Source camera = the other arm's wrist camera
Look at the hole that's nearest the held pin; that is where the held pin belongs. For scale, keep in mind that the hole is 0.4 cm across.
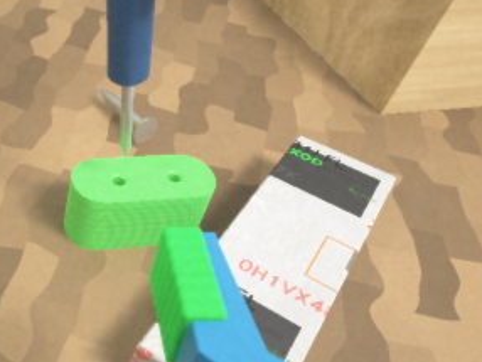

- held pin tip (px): (125, 155)
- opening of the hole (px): (119, 179)
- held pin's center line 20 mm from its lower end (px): (127, 103)
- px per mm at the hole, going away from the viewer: 2.2
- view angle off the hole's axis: 49.3°
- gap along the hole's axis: 9 mm
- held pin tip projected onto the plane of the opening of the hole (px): (119, 179)
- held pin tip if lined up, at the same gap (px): (124, 156)
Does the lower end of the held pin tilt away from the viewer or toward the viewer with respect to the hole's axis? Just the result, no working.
away
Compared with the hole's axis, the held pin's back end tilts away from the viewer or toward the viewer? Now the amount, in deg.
9.1° toward
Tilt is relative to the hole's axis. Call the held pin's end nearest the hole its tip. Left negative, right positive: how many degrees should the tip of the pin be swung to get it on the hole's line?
-8.0°
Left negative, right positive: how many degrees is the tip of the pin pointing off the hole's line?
8.0°
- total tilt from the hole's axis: 12.1°
